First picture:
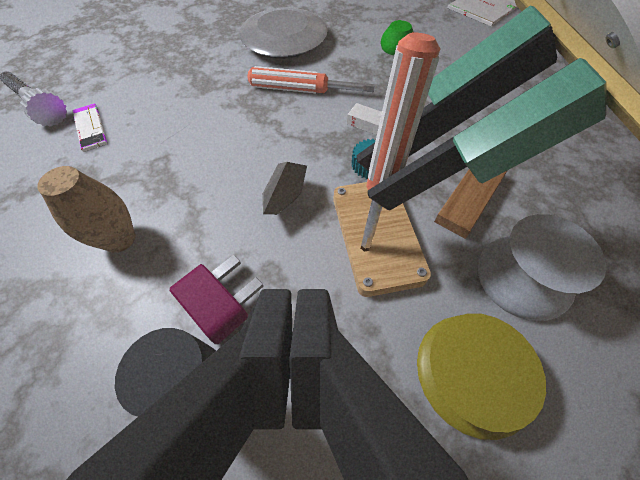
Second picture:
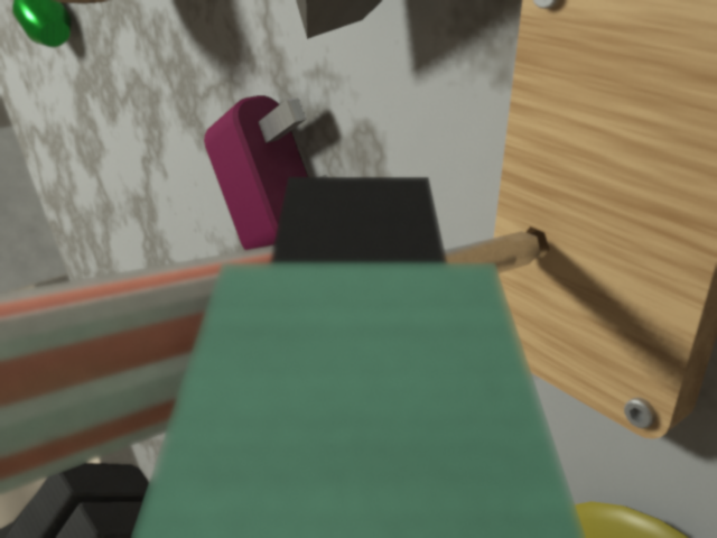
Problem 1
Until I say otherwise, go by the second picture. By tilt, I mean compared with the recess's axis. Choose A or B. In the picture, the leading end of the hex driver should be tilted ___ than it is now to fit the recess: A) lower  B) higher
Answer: B

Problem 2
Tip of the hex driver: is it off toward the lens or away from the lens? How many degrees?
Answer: Away from the lens, 13°

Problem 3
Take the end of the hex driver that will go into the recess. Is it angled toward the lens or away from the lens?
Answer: Away from the lens
